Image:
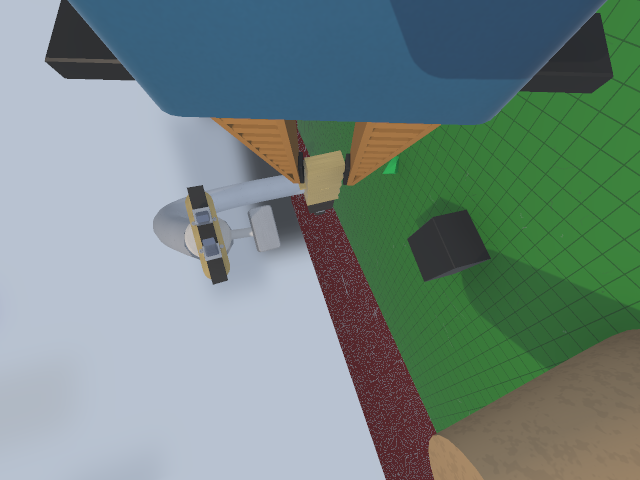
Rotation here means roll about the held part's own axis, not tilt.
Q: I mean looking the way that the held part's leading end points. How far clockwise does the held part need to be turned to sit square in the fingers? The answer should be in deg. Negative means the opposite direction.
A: 17
